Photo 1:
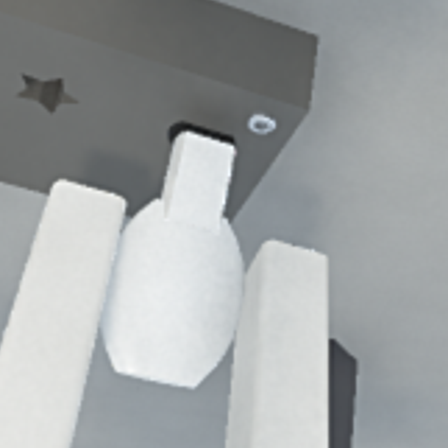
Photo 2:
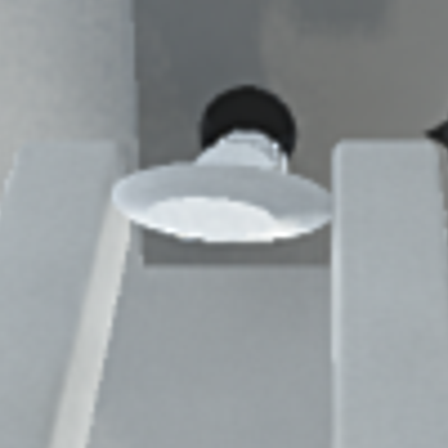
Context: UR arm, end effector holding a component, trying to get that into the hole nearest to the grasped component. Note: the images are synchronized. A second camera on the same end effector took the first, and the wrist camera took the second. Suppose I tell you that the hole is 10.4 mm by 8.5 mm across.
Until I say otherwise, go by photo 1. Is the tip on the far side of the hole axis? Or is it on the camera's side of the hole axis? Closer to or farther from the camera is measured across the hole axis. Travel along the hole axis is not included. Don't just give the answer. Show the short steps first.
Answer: Photo 1: tip at (205, 144), hole at (201, 139)
Photo 2: tip at (246, 173), hole at (248, 133)
Let g be the gap along the axis, d the offset away from photo 1's camera, and s the offset to the right in photo 1
s ≈ 0.7 mm
In photo 1 it looks 0.6 mm out along the axis: 0.84 g + 0.55 d = 0.6
In photo 2 it looks 4.2 mm out along the axis: 0.27 g - 0.88 d + 0.39 s = 4.2
Solving: g = 3.0 mm, d = -3.5 mm
=> camera's side
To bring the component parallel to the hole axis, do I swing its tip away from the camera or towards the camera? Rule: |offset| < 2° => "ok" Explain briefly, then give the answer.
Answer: If it were straight, the component would be seen about 57° from end-on
It's seen about 67° from end-on
Its rear end leans 67 - 57 = 10° away from the camera, so its tip points towards the camera
=> away
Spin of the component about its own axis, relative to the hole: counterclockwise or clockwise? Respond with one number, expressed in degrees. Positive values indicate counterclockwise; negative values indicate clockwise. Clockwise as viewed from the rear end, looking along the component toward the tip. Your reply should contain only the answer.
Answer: -4
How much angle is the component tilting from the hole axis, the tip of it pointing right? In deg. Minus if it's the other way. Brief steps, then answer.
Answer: Tip at (205, 144)
30 mm back along its center line: (162, 346)
If it were straight, that would be at (166, 335)
The difference has a component of 2.2 px left
At about 7.6 px/mm, that's 2.2 / 7.6 = 0.3 mm
Its rear end leans asin(0.3 / 30) = 1° that way, so its tip points right
=> 1
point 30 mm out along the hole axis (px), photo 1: (163, 323)
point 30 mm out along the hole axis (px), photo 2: (227, 221)
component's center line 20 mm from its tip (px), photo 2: (227, 196)
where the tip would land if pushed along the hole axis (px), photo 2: (247, 165)
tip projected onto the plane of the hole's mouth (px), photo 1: (208, 128)
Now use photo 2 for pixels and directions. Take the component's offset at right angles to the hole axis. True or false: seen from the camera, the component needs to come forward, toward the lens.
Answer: True
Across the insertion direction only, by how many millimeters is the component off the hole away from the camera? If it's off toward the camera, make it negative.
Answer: +3.5 mm
